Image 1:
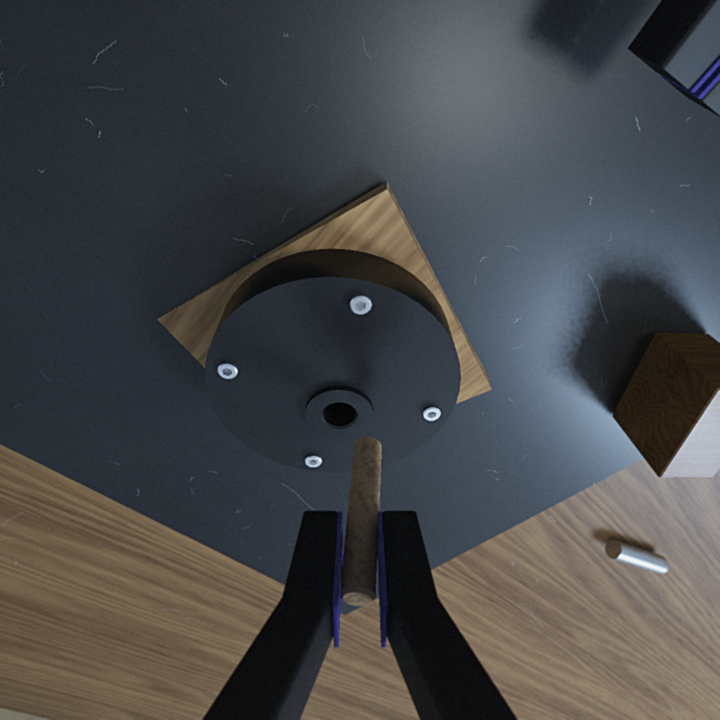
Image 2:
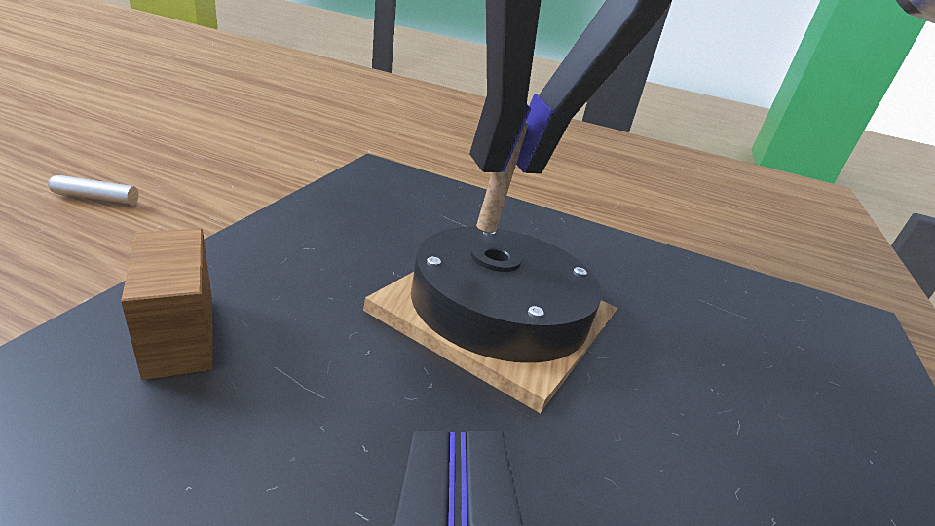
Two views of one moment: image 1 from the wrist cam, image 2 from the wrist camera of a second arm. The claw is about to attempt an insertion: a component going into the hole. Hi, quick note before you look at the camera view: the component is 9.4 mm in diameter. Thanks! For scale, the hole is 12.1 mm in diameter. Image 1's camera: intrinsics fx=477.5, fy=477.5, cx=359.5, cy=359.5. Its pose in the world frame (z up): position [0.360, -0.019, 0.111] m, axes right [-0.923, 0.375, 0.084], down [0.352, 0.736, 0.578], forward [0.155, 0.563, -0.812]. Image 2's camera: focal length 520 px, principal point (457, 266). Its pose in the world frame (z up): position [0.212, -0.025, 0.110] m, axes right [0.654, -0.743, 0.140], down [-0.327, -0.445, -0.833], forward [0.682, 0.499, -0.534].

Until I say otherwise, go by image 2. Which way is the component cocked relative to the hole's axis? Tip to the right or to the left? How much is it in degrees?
left, 3.2 degrees
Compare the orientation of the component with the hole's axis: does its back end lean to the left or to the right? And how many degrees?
right, 3.2 degrees
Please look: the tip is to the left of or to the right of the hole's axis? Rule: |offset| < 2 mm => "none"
left
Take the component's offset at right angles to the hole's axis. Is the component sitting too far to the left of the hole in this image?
Yes
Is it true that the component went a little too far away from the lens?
No
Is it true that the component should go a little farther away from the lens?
Yes
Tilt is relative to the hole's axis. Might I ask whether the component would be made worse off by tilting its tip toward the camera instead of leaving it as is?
Yes
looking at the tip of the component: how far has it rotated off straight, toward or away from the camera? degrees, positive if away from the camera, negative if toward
-3.9°
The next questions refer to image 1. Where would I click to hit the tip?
(368, 444)
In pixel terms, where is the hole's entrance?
(339, 415)
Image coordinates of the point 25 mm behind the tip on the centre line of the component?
(363, 507)
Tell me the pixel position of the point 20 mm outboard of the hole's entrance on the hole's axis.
(338, 458)
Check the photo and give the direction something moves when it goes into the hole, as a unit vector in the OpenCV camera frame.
[-0.02, -0.61, 0.79]
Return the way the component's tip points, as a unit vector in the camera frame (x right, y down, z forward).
[0.07, -0.62, 0.78]
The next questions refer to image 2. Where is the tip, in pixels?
(485, 229)
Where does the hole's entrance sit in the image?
(496, 254)
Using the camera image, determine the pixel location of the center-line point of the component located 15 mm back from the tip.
(494, 200)
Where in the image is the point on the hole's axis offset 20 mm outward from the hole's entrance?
(506, 217)
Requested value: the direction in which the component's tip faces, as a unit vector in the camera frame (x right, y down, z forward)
[-0.25, 0.87, 0.42]
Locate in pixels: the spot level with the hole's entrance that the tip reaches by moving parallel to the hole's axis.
(479, 256)
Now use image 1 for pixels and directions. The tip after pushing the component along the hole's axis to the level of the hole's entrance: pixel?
(366, 415)
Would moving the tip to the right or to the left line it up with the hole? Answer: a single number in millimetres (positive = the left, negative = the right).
10.0
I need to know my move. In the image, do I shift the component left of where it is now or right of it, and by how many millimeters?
Left of it, 10.0 mm
